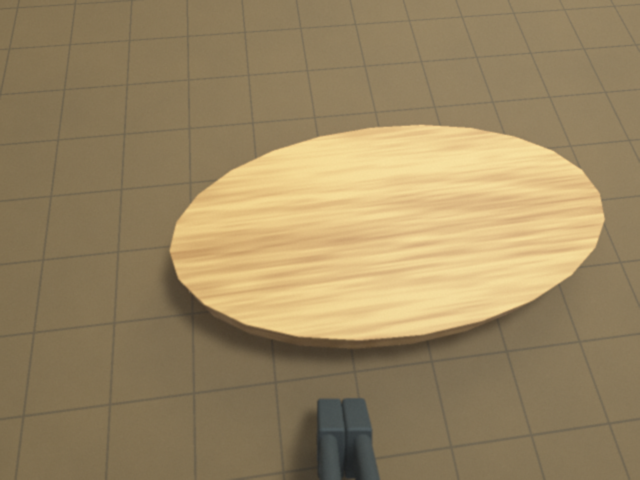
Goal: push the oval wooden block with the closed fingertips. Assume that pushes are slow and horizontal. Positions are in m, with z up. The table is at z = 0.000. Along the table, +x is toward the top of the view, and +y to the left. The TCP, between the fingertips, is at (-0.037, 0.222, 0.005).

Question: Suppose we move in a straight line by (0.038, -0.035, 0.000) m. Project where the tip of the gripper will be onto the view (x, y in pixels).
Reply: (445, 294)

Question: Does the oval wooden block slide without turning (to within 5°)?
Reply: No

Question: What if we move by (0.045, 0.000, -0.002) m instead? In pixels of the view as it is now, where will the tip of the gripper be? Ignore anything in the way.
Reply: (337, 275)
